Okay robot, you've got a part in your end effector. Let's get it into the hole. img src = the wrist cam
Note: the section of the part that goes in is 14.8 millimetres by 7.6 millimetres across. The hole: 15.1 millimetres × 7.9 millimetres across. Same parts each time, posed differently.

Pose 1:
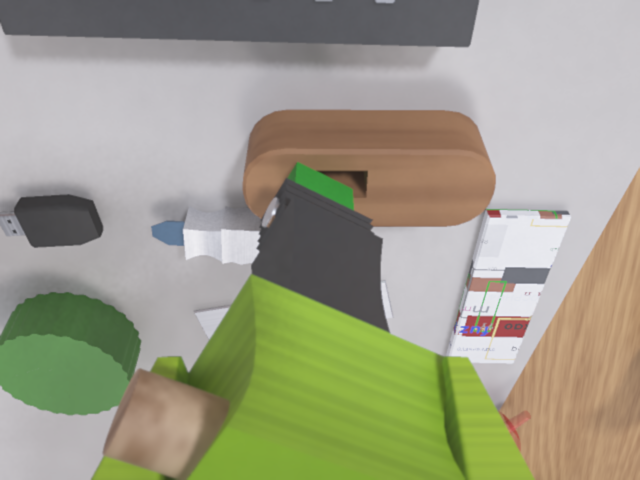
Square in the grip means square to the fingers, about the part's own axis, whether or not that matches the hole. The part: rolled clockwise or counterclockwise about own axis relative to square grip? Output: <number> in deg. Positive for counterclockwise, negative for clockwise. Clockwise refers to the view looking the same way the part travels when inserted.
-28.8
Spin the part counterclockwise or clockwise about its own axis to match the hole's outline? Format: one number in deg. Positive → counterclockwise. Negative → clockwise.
28.7
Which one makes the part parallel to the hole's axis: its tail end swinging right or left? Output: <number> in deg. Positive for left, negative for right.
-0.4
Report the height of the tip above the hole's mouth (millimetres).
0.9 mm

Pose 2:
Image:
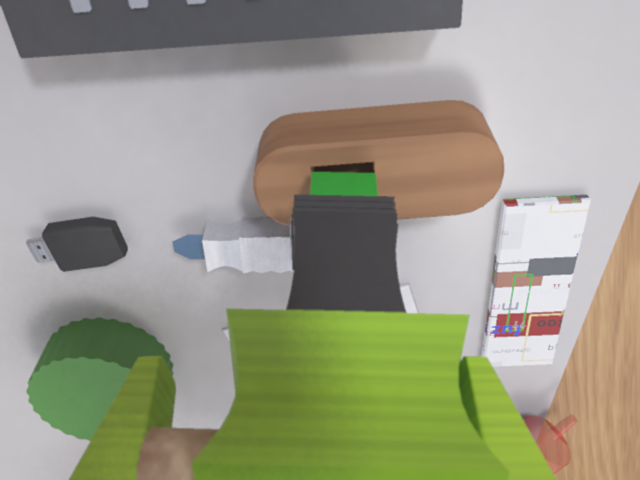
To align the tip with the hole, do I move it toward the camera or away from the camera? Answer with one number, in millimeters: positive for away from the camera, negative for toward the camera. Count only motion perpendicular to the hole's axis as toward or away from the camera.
0.0
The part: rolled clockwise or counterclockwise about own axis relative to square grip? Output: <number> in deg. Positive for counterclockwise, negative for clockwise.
-0.1
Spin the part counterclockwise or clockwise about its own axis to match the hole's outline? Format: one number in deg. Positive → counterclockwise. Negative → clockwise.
5.8
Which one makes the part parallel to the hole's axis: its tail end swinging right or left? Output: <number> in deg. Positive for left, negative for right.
-1.2
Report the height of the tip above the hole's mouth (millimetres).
3.4 mm

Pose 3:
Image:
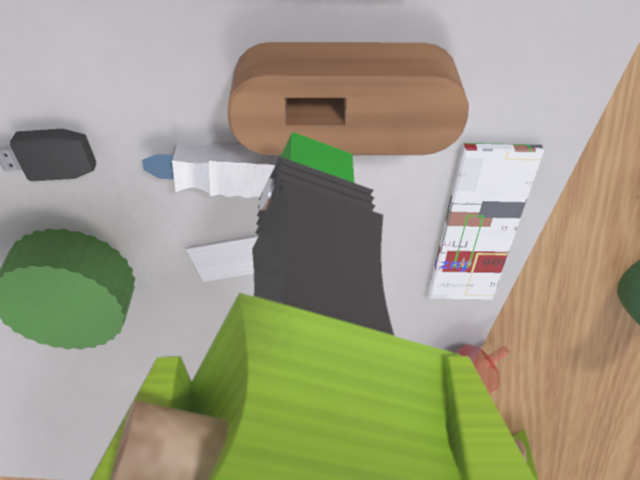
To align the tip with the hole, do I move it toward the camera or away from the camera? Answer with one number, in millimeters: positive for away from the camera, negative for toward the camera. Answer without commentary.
0.0
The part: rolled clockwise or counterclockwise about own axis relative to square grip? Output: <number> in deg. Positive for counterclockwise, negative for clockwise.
-23.7
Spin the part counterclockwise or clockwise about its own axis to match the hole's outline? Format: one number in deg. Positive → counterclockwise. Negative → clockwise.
23.7
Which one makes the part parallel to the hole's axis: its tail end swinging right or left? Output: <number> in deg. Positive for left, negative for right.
0.0
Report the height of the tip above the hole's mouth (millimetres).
18.1 mm

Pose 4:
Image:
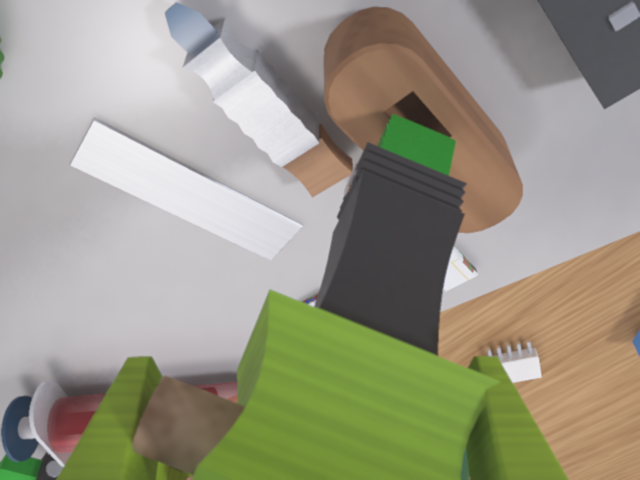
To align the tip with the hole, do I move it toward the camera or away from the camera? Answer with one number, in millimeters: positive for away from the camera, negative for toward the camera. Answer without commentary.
-1.5
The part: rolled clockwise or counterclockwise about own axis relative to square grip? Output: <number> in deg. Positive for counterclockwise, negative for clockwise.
-15.7
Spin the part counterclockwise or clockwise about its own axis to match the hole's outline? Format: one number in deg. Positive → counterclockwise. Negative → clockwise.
-31.7
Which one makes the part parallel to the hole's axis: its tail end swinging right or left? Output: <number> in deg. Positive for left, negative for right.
-16.9
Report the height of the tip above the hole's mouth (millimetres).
3.0 mm

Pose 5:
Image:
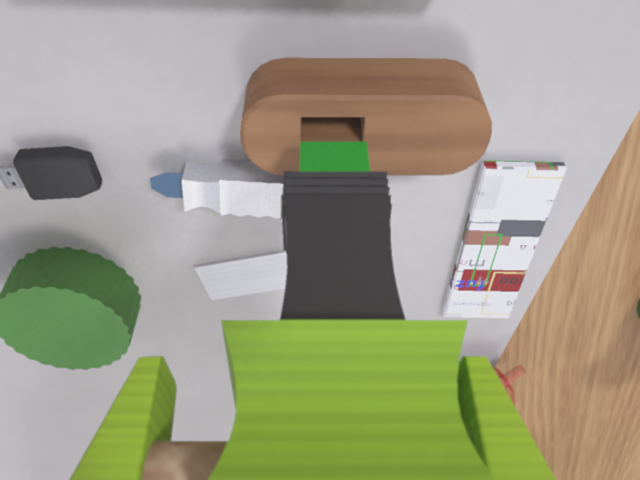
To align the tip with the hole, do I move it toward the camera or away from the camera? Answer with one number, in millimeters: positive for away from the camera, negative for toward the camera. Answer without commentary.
0.0
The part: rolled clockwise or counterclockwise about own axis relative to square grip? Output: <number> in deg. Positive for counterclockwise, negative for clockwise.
0.0
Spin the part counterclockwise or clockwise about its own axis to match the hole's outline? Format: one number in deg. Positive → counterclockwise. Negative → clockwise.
0.0
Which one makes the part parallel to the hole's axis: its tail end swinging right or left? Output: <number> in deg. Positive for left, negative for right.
0.0
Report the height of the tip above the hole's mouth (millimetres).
9.4 mm

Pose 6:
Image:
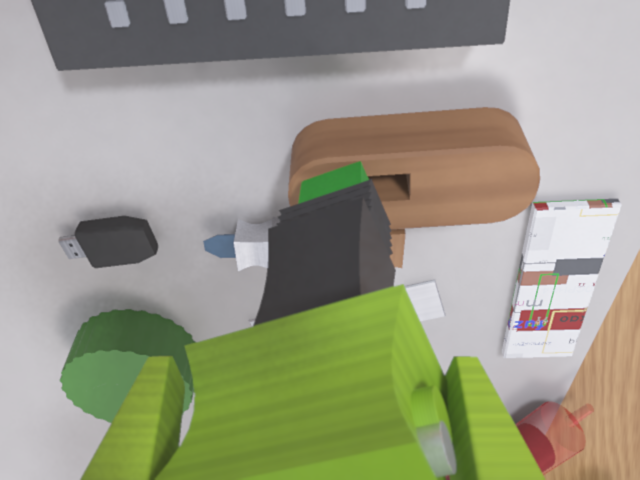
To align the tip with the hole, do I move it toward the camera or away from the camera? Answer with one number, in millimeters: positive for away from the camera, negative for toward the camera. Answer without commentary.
4.0
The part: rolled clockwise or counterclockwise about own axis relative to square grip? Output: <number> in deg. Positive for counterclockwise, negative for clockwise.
23.7
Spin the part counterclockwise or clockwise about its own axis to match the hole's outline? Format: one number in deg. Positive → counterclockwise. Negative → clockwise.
-18.2
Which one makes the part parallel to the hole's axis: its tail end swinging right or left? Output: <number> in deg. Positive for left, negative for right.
-1.9
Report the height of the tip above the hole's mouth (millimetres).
2.1 mm

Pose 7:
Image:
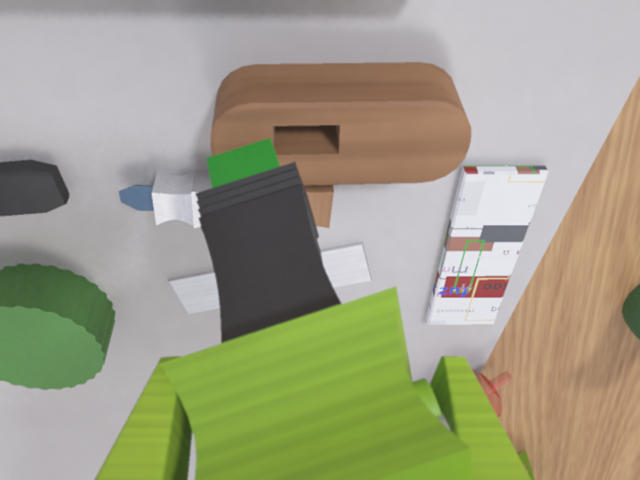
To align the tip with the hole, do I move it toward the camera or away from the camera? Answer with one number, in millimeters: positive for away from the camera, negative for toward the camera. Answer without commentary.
-2.9
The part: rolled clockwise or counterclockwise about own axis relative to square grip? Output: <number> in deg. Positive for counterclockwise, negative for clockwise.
12.0
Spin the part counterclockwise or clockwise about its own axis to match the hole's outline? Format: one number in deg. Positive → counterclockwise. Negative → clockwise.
-12.0
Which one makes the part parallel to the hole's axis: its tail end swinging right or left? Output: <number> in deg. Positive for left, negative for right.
11.5
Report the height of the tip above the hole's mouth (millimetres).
4.4 mm

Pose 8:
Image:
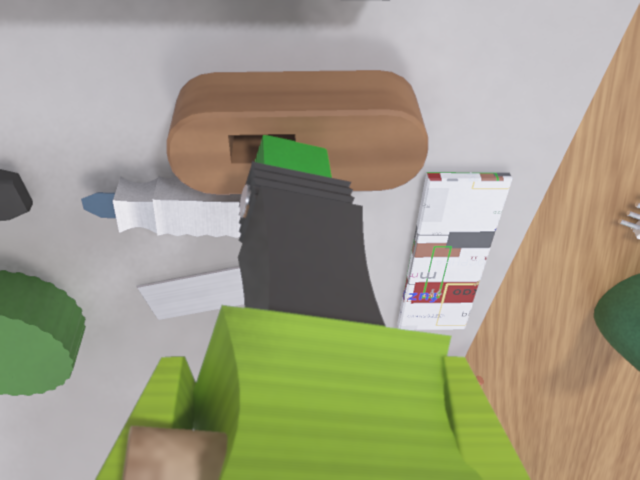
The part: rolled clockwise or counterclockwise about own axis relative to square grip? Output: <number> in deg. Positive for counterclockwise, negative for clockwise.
-17.8
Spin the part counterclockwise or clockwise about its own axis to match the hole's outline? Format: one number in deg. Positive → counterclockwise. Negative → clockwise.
17.8
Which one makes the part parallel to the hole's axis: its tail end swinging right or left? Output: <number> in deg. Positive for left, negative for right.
3.0
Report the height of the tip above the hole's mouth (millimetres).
2.2 mm
